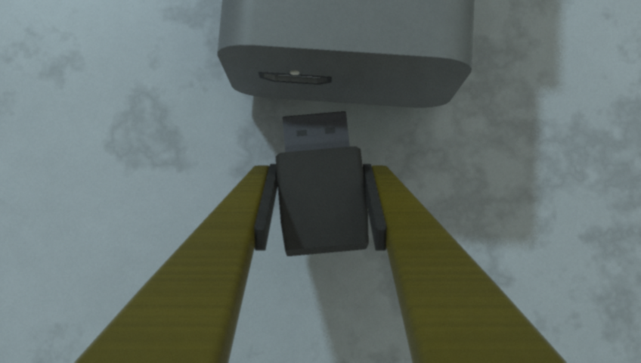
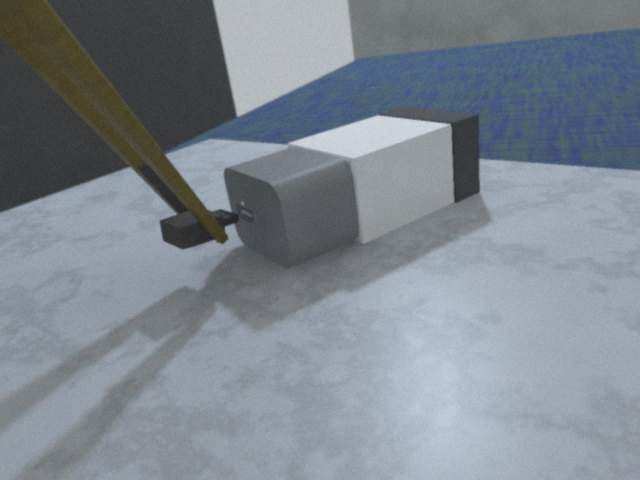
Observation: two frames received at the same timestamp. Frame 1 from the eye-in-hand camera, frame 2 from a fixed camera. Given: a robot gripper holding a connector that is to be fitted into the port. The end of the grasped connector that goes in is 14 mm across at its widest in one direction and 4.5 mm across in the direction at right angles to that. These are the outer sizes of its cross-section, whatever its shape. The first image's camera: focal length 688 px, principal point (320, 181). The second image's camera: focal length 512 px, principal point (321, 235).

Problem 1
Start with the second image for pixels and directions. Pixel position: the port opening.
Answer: (245, 214)

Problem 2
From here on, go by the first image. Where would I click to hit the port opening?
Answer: (295, 78)

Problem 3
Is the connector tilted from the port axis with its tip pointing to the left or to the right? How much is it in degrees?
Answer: 9 degrees left

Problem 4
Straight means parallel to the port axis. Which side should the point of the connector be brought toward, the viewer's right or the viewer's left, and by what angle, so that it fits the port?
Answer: The viewer's right, 9°

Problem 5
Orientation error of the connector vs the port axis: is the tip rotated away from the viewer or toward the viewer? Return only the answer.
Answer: Away

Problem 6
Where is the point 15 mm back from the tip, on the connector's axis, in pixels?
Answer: (320, 182)

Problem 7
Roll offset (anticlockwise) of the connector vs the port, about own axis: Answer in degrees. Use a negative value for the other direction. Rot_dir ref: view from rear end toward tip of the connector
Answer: 0

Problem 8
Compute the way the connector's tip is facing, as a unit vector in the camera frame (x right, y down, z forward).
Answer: [-0.09, -0.97, 0.24]

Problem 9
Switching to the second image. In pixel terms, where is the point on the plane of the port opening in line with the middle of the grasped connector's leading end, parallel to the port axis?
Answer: (248, 209)

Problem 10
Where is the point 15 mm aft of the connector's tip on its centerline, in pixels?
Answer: (201, 225)

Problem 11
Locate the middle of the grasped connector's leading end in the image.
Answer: (230, 216)

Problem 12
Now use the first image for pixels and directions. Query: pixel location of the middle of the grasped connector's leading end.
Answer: (314, 116)

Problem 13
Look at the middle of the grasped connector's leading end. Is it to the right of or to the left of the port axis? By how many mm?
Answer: 4.8 mm right

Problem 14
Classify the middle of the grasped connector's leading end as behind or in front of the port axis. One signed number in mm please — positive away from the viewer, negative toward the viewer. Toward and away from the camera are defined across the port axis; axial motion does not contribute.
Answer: -3.7

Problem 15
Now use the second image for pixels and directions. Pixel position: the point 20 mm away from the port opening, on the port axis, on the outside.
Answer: (206, 228)

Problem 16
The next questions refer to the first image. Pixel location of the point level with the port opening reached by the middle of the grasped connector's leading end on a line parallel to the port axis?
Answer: (317, 75)

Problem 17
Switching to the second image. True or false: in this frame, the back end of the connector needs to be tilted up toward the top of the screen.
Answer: False

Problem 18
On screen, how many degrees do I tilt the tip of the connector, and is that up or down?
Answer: 2°, up
